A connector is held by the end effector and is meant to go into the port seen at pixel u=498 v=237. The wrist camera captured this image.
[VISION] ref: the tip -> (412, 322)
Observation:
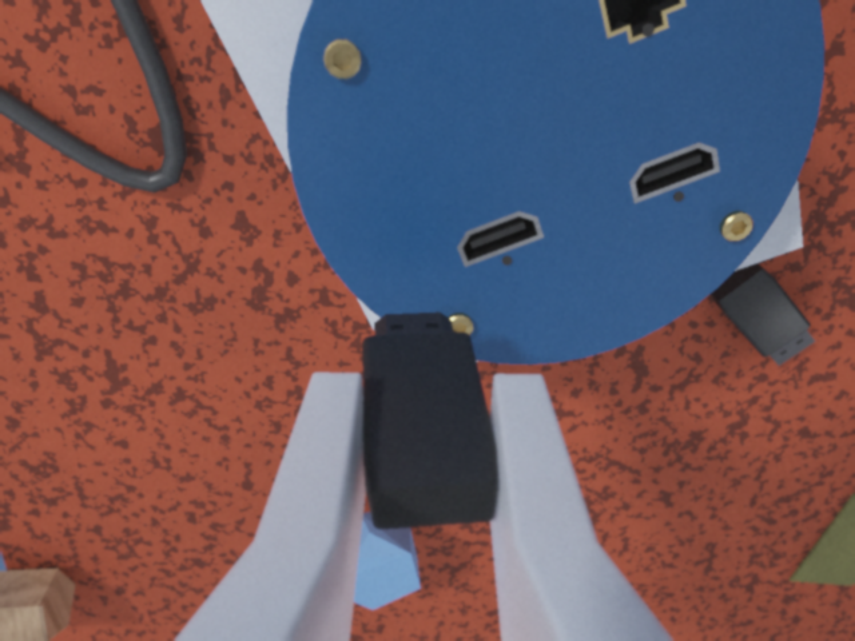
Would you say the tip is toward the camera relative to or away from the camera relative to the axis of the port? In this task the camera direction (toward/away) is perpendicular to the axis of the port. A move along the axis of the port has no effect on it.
Away
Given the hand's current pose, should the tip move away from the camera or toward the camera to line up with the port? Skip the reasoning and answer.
Toward
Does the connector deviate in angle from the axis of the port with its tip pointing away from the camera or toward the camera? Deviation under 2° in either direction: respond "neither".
Toward
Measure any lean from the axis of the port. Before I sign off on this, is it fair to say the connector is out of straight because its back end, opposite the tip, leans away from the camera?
Yes
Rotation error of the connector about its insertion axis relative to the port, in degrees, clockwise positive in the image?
+22
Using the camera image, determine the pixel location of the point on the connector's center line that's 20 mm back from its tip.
(421, 397)
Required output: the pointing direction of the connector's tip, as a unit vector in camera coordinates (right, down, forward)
[-0.09, -0.58, 0.81]
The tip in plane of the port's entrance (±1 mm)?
No
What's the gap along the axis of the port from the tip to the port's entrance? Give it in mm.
15.5 mm
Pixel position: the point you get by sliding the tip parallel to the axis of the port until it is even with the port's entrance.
(409, 282)
